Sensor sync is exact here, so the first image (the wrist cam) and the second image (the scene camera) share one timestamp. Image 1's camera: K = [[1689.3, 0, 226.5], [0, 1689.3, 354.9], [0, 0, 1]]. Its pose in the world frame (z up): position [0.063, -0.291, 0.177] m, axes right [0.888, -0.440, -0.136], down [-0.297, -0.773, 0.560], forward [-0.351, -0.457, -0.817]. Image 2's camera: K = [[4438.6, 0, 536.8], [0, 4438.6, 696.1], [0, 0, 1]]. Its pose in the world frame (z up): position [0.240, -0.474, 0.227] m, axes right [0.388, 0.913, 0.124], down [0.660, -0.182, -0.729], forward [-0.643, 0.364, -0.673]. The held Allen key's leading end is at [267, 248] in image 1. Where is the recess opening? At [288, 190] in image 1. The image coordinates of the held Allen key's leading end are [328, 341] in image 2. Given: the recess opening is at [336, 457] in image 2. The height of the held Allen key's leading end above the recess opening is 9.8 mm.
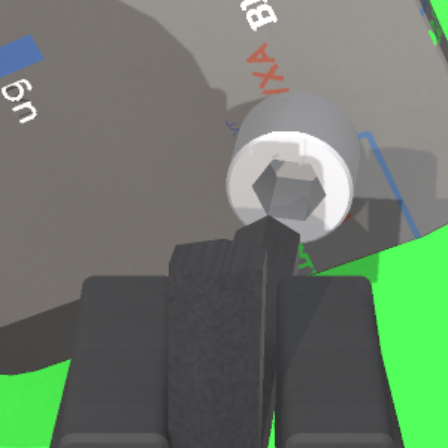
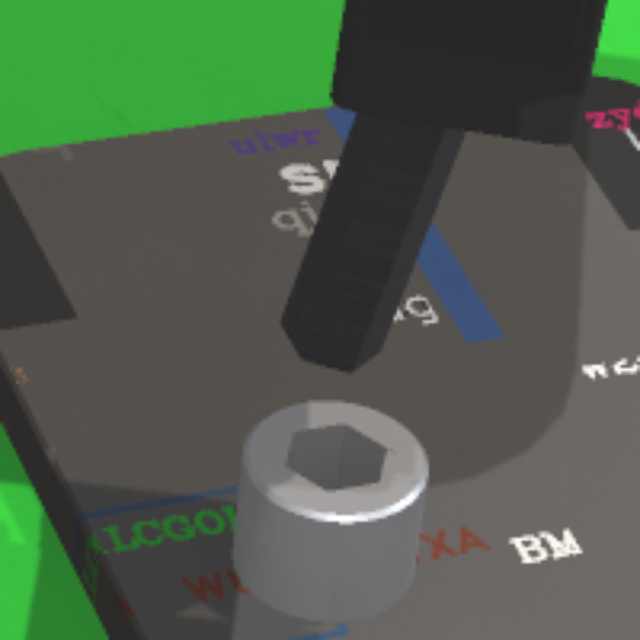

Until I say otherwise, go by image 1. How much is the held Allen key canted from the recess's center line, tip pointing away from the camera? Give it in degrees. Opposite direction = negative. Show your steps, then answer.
If it were straight, the held Allen key would be seen about 31° from end-on
It's seen about 20° from end-on
Its back end leans 31 - 20 = 11° towards the camera, so its tip points away from the camera
=> 11
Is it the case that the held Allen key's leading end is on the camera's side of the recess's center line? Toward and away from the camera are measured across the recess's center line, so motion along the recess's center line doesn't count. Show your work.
Image 1: tip at [267, 248], recess at [288, 190]
Image 2: tip at [328, 341], recess at [336, 457]
Let g be the gap along the axis, d the offset away from image 1's camera, and s the offset to the right in image 1
s ≈ -0.9 mm
In image 1 it looks 6.3 mm out along the axis: 0.49 g + 0.87 d = 6.3
In image 2 it looks 8.3 mm out along the axis: 0.77 g + 0.12 d - 0.63 s = 8.3
Solving: g = 9.8 mm, d = 1.7 mm
=> no
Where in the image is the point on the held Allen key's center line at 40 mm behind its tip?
[230, 412]
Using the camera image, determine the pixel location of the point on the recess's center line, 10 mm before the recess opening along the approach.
[278, 236]
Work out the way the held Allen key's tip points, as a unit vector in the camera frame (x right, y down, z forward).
[0.10, -0.40, 0.91]
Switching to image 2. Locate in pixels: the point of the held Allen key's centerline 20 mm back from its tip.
[406, 135]
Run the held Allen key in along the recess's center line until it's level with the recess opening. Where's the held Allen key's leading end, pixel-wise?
[316, 444]
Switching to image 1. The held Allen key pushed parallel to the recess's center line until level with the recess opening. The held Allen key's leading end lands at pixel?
[278, 202]
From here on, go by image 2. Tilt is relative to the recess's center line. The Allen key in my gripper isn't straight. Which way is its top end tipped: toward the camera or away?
Toward the camera.
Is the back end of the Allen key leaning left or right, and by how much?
Right, 11°
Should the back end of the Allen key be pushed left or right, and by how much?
Left, 11°
